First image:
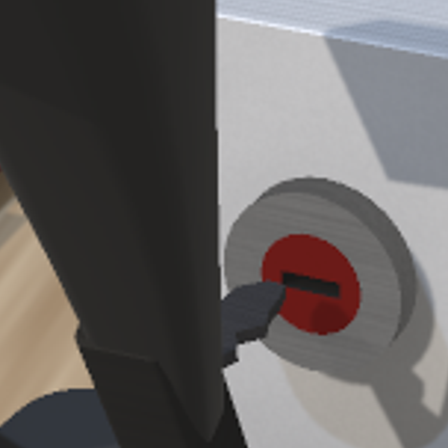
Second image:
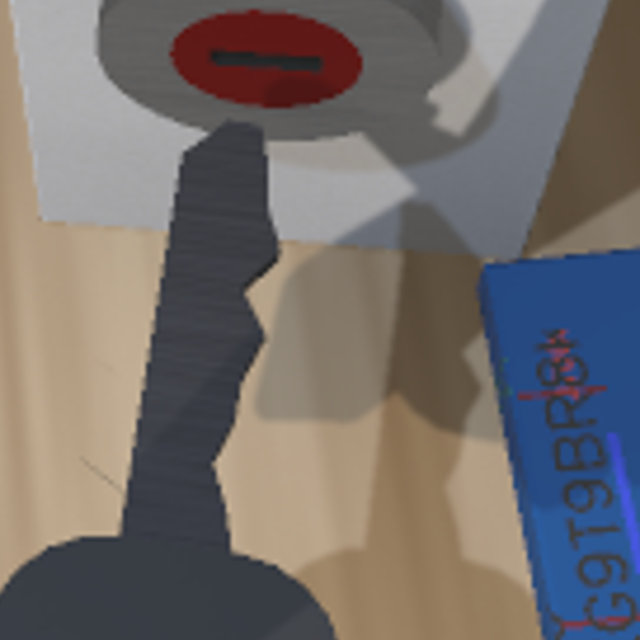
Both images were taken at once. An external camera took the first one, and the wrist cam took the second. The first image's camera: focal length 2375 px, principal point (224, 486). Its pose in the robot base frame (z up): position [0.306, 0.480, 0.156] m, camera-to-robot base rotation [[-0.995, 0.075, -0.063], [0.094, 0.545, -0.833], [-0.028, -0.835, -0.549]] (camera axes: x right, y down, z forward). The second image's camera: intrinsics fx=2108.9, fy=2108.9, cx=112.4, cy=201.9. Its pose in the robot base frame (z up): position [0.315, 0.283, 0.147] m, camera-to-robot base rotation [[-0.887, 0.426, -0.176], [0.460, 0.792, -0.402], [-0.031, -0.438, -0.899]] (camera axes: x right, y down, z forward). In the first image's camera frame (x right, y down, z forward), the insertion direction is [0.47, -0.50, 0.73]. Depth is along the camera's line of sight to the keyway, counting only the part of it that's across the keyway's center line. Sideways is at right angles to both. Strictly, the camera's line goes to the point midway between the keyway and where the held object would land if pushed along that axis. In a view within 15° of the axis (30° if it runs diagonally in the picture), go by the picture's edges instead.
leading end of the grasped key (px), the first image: (277, 289)
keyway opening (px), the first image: (310, 284)
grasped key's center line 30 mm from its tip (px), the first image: (144, 409)
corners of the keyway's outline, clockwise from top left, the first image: (281, 270), (340, 283), (340, 299), (281, 285)
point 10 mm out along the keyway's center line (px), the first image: (274, 320)
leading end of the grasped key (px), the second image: (244, 128)
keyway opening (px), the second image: (266, 60)
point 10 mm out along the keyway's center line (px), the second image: (255, 184)
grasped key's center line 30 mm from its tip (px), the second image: (180, 544)
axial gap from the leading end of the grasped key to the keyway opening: 7 mm
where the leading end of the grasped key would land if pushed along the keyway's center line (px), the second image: (251, 41)
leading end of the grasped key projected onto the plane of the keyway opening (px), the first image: (302, 264)
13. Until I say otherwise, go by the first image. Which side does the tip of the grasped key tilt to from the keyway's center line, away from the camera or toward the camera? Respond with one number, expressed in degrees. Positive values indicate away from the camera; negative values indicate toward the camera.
-4
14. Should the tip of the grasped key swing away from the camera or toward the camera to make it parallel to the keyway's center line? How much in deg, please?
away, 4°
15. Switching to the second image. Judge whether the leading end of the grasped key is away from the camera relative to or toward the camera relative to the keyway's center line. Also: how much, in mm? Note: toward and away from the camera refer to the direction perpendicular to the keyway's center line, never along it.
toward, 3 mm
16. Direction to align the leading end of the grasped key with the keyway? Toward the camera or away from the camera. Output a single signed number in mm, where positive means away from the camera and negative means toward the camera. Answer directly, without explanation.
3
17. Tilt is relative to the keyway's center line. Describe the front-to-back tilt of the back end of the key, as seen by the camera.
Leaning away from the camera
